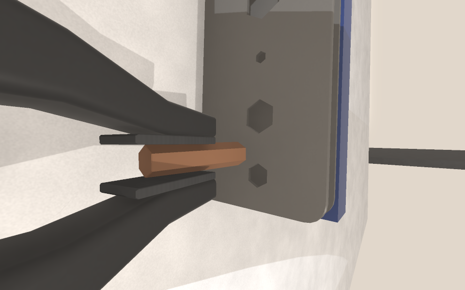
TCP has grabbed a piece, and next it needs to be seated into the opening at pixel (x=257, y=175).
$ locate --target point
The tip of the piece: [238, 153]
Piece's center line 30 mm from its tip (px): [175, 159]
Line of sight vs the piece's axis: 42.1°
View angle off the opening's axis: 31.4°
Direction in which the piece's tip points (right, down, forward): [0.69, -0.03, 0.73]
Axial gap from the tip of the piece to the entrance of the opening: 7.4 mm
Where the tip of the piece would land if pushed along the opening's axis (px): [247, 153]
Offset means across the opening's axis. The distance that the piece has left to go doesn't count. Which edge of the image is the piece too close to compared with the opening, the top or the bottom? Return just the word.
top
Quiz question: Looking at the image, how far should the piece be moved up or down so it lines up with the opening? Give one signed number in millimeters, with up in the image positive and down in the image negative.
-10.2 mm
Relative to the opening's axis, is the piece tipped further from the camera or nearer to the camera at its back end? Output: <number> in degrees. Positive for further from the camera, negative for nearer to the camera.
6.5
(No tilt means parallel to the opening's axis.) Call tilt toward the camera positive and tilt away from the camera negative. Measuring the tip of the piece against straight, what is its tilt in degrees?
+6.5°
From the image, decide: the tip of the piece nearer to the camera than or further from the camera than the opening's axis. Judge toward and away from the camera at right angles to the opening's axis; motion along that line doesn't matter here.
Further
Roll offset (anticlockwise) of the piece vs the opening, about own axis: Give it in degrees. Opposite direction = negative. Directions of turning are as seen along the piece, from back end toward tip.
1.1
